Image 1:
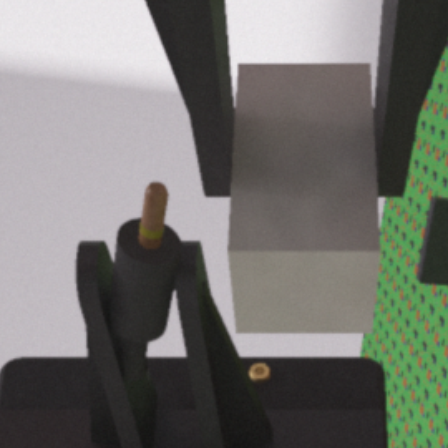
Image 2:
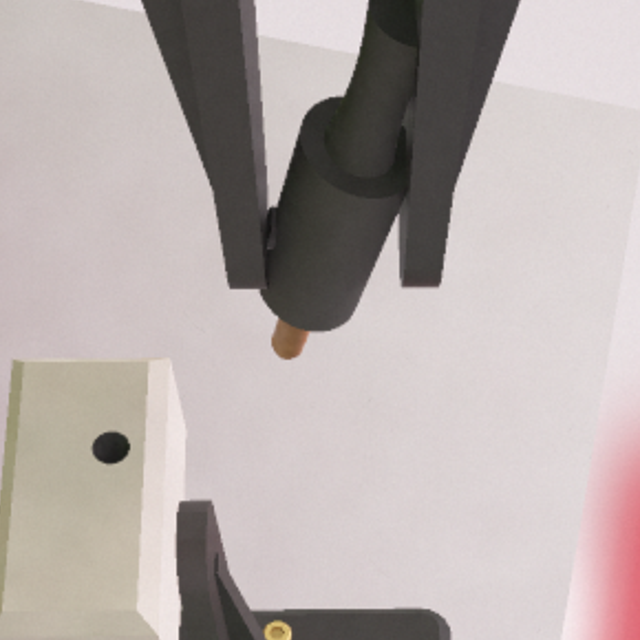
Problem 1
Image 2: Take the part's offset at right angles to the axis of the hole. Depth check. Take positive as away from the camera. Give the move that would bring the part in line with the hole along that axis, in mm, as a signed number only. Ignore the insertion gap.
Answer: -7.0

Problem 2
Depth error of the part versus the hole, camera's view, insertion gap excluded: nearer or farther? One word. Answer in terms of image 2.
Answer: farther

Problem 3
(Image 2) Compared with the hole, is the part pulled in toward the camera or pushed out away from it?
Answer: Pushed out

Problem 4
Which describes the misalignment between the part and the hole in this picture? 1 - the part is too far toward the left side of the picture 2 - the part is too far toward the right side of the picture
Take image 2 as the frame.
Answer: 2

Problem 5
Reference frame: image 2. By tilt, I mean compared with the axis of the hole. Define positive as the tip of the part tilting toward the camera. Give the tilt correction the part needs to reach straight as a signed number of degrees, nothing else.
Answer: 5

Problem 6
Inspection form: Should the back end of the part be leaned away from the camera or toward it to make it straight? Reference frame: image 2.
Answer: The back end should be leaned 5° away from the camera.

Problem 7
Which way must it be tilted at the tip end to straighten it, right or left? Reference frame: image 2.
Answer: right

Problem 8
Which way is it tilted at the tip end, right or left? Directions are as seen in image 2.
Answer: left
